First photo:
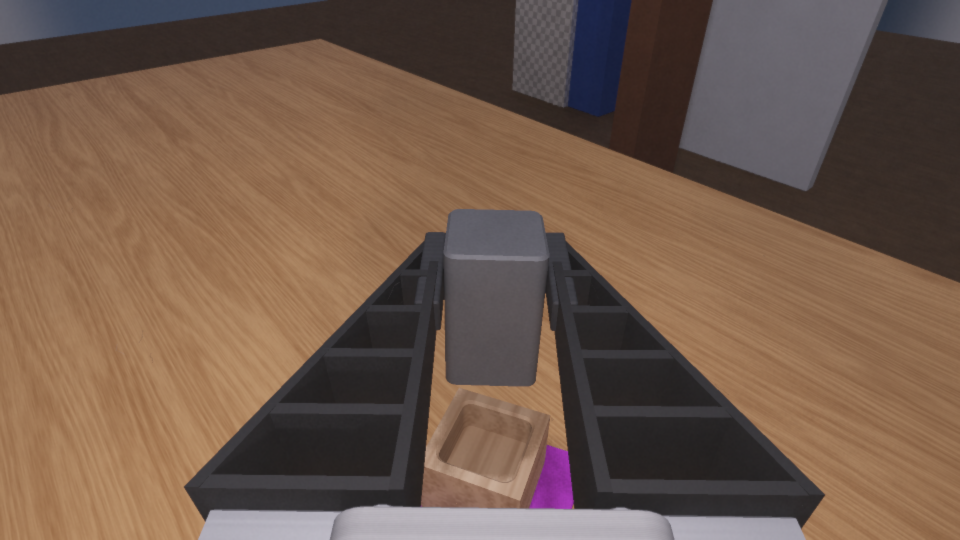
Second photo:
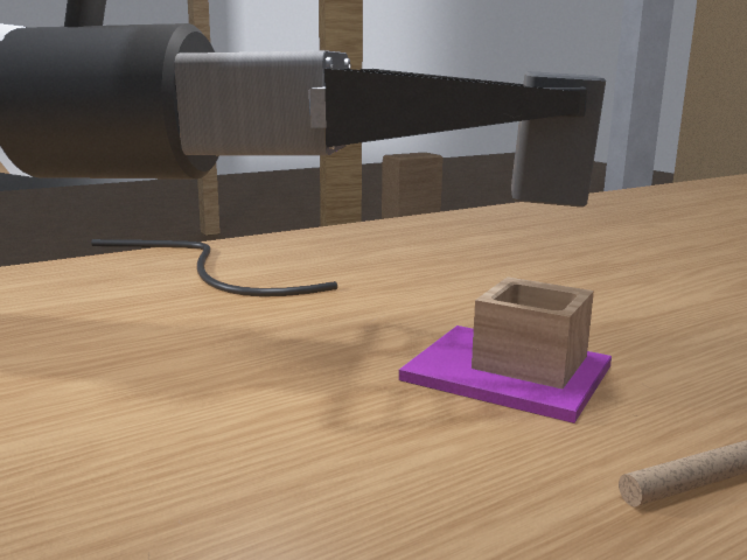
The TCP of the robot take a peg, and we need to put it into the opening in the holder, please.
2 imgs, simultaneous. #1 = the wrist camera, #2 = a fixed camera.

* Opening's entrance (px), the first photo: [486, 438]
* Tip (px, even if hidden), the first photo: [490, 356]
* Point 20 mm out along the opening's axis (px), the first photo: [487, 400]
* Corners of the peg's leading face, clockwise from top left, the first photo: [452, 330], [528, 332], [533, 386], [447, 384]
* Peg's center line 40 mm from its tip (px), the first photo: [495, 247]
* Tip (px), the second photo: [547, 197]
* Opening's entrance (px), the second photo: [535, 295]
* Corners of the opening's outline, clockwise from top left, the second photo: [491, 298], [514, 281], [579, 291], [560, 310]
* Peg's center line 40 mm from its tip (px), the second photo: [562, 89]
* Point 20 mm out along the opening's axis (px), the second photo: [539, 246]
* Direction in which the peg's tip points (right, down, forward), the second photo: [-0.06, 0.95, 0.31]
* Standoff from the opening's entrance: 39.3 mm
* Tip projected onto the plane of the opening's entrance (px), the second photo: [539, 296]
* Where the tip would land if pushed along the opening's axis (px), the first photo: [488, 435]
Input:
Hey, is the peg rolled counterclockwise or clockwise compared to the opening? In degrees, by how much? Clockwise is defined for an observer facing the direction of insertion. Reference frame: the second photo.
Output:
Counterclockwise, 20°
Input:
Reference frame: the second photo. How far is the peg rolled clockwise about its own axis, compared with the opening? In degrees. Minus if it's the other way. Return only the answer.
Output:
-20
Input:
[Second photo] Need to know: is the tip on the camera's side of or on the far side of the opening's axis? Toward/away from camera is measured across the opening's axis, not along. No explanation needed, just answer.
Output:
Camera's side
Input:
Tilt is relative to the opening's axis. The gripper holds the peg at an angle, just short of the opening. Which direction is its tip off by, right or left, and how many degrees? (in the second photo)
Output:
Left, 3 degrees
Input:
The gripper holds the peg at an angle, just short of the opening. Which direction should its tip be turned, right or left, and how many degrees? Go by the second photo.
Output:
Right, 3 degrees
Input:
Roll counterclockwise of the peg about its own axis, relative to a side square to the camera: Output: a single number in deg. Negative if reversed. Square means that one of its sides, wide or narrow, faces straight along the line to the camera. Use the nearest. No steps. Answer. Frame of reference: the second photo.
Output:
5
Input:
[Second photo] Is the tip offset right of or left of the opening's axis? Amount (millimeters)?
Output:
Right, 1.3 mm
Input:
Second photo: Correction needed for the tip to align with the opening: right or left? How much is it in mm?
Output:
Left, 1.3 mm
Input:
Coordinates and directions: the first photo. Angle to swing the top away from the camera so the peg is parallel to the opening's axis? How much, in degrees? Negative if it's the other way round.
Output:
-3
